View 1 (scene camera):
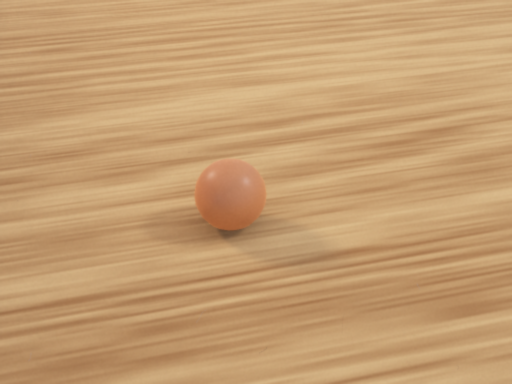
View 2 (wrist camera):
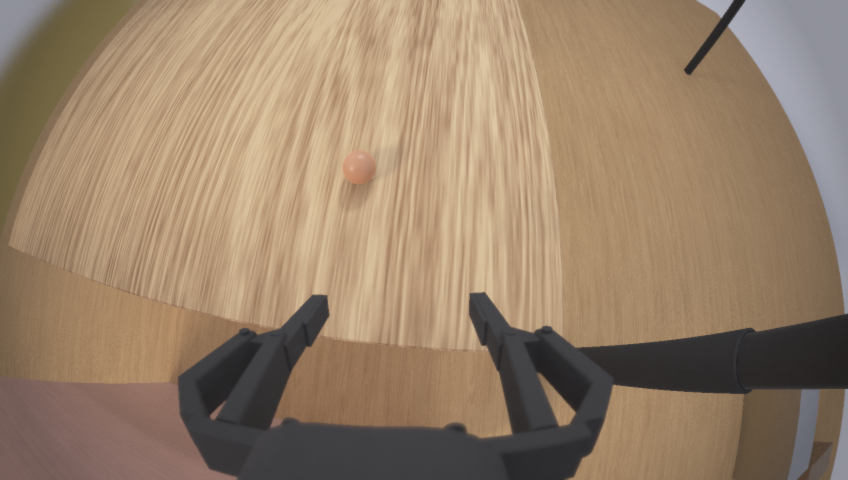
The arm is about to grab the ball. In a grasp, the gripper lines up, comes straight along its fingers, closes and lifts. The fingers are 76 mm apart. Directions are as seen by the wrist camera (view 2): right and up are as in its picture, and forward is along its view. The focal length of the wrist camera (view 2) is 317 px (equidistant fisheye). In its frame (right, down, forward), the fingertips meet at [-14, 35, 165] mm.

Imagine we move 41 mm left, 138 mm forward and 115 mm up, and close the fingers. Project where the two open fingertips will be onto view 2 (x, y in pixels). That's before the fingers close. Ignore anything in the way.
[331, 160] and [406, 157]

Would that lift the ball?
Yes
